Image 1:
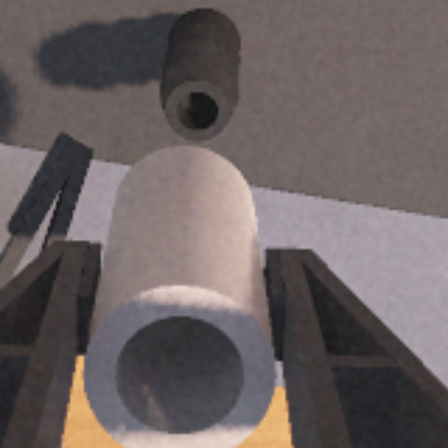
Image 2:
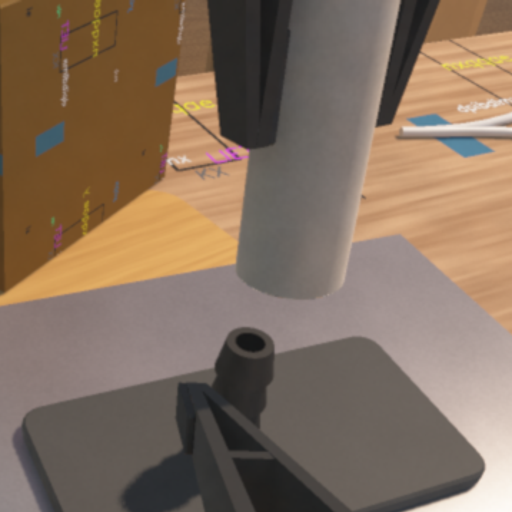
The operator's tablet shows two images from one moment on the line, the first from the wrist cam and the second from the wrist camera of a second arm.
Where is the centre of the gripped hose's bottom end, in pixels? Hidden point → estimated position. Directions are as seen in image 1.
[183, 213]
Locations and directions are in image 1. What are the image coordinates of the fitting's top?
[197, 111]
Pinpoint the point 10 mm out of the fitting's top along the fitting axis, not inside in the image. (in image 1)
[194, 142]
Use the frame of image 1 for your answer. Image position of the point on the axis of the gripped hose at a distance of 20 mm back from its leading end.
[182, 274]
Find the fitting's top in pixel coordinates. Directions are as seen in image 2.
[250, 342]
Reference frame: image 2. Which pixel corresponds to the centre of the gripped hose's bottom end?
[288, 274]
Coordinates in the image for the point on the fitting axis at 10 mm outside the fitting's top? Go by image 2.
[261, 293]
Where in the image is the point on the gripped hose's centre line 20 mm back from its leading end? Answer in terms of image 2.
[310, 141]
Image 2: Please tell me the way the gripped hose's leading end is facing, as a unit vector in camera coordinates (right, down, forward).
[-0.04, 0.83, 0.55]
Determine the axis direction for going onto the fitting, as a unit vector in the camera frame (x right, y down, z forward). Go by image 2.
[-0.08, 0.75, 0.66]
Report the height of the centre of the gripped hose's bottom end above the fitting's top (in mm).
17.5
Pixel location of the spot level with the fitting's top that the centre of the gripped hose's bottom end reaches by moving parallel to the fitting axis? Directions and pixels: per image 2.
[266, 363]
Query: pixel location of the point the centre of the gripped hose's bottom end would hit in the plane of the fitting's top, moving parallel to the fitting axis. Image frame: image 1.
[190, 151]
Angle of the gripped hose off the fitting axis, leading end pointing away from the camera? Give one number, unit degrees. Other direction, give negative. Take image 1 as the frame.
8
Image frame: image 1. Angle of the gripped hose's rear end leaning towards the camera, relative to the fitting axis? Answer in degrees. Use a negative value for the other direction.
8
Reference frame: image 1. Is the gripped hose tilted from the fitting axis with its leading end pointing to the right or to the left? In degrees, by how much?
1 degree left
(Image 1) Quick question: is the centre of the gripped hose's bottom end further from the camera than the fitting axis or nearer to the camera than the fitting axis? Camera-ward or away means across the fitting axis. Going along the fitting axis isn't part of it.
further
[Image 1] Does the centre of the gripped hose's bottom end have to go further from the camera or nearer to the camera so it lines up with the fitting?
nearer
